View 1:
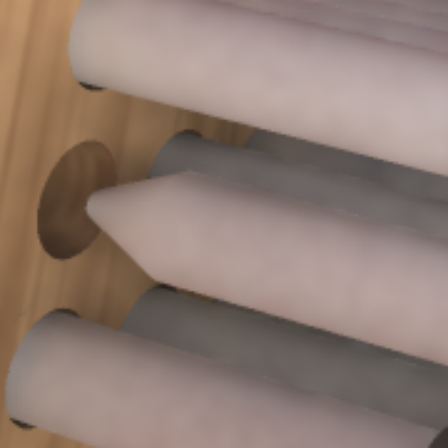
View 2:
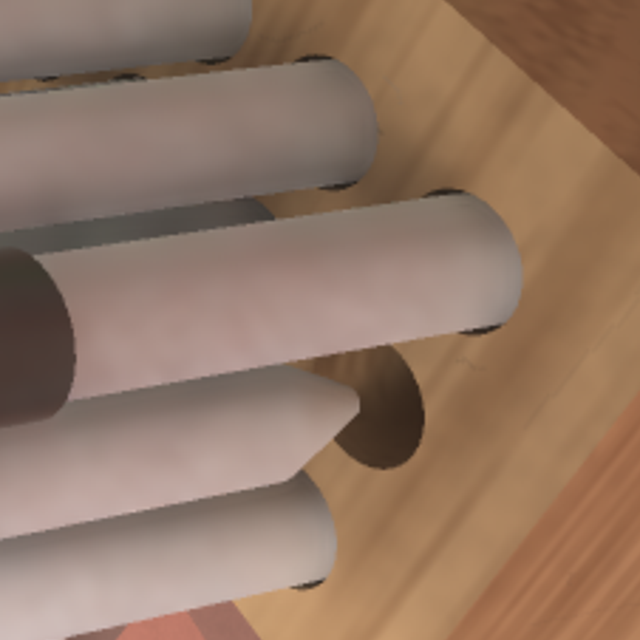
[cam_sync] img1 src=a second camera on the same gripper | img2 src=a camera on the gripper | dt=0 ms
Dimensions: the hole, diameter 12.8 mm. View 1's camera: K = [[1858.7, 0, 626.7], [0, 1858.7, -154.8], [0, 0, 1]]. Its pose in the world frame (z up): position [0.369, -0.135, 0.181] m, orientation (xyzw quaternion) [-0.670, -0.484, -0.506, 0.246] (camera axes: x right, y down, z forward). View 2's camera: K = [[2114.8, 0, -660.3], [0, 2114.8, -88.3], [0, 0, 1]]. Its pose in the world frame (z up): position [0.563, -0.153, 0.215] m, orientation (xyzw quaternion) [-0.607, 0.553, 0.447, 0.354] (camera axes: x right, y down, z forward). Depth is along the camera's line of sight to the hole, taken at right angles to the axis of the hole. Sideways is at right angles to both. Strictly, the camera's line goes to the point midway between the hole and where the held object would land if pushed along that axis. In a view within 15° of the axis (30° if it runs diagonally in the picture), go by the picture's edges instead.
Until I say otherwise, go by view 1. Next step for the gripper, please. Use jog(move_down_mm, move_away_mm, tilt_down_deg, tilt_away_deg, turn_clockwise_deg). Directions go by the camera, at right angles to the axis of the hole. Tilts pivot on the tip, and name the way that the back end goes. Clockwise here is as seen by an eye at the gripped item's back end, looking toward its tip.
jog(0.1, -0.2, 0, 0, 0)
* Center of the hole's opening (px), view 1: x=77, y=199
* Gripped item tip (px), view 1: x=95, y=203
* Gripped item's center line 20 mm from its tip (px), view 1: x=255, y=247
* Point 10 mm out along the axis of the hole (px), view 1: x=155, y=222
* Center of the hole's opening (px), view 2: x=367, y=398
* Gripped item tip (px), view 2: x=347, y=400
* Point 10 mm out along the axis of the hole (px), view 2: x=282, y=414
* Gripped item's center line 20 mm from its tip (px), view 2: x=173, y=433
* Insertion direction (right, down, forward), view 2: [0.93, -0.06, 0.35]
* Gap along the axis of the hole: 0.0021 m
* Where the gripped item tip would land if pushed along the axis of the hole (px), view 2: x=365, y=397
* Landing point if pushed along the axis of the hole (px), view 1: x=79, y=199
